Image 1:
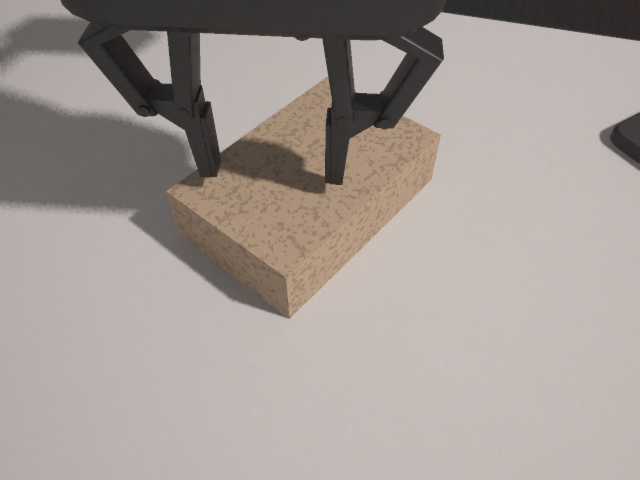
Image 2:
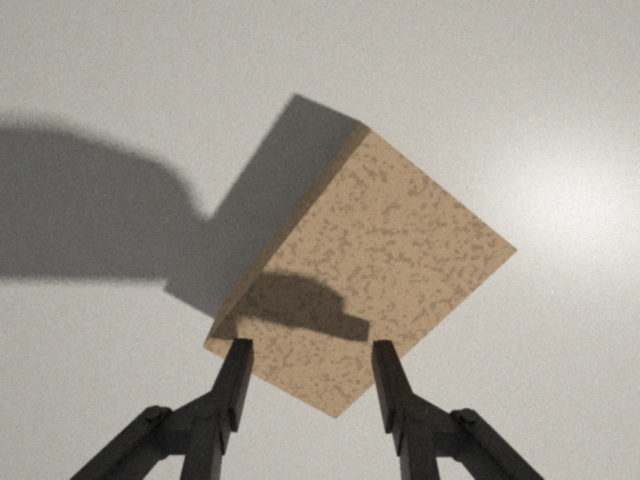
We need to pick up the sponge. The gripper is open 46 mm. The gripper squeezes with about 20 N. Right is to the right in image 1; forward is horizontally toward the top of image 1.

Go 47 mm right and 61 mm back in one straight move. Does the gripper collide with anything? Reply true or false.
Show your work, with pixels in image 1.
Path of the gripper's tip: (272, 172) to (392, 290)
Height above the table: 39 mm to 39 mm
Nothing is in the way.
Answer: false
